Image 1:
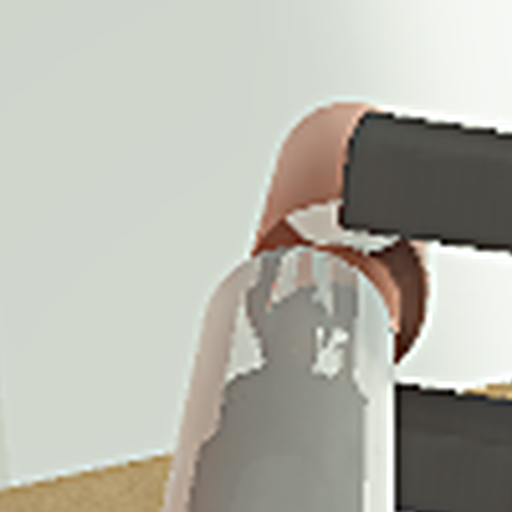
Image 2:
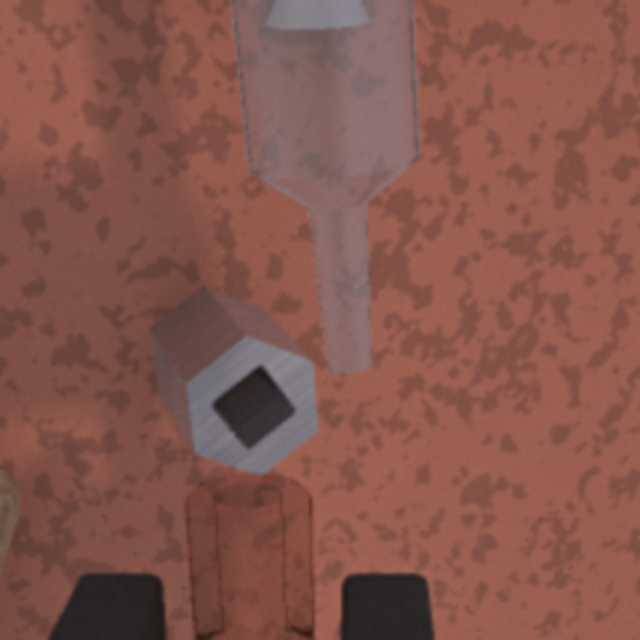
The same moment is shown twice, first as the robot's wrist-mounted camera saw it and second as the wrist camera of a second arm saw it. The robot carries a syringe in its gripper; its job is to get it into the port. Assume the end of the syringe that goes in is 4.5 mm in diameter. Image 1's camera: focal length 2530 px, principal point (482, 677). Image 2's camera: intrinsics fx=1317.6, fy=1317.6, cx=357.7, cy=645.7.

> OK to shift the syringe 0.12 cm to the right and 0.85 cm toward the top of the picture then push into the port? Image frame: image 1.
Not yet. That move goes the wrong way. Tilt the syringe's rear end 4° toward the top of the picture, pivoting on its leading end. Move the syringe 0.12 cm to the right and 0.85 cm toward the bottom of the picture. Then push it straight in.
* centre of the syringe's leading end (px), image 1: (305, 270)
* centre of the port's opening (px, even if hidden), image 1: (329, 350)
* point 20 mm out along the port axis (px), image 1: (319, 425)
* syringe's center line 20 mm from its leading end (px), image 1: (295, 364)
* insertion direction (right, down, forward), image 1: [-0.02, -0.38, 0.93]
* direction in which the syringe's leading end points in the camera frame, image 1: [-0.03, -0.44, 0.90]
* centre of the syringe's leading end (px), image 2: (349, 366)
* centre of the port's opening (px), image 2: (248, 494)
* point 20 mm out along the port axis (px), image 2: (237, 242)
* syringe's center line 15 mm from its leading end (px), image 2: (334, 167)
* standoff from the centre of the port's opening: 0.99 cm
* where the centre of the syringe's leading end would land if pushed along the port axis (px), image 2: (350, 484)
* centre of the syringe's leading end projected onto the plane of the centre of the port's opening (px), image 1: (310, 240)
